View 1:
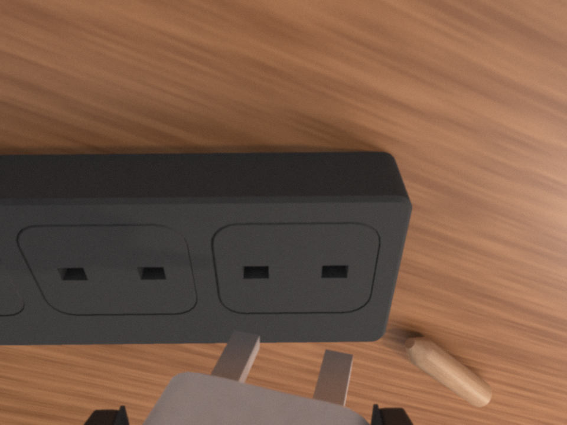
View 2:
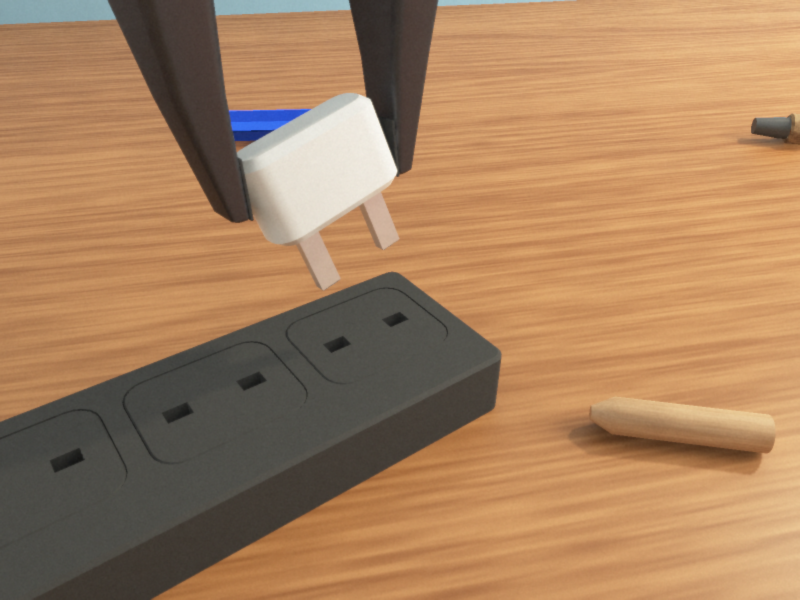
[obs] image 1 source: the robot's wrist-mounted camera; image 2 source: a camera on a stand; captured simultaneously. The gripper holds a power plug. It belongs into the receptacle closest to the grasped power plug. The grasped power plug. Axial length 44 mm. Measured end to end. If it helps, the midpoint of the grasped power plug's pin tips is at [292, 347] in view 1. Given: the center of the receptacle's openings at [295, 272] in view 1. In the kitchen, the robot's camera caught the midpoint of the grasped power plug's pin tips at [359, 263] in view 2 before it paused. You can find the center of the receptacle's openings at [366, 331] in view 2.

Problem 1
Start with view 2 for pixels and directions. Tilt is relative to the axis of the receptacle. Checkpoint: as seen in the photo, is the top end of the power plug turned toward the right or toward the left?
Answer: left
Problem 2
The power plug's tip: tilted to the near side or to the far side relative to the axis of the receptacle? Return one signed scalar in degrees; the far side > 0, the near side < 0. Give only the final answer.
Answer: -2
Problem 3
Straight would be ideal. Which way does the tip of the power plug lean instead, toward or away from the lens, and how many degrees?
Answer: Toward the lens, 2°
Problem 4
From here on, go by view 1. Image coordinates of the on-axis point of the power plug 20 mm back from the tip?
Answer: [267, 415]
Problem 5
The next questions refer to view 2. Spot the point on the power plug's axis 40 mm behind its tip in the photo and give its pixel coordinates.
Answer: [304, 140]
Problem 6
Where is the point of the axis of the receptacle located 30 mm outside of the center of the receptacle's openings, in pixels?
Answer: [365, 250]
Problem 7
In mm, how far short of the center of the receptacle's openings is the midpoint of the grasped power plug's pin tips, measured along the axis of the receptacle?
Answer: 25.3 mm
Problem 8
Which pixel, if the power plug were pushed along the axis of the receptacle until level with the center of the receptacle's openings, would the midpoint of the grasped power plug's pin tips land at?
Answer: [361, 331]
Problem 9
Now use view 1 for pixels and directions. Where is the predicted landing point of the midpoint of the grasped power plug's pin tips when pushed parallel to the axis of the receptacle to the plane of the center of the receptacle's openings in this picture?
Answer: [290, 269]
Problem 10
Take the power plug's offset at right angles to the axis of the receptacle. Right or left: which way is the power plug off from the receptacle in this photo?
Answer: It's off to the left.
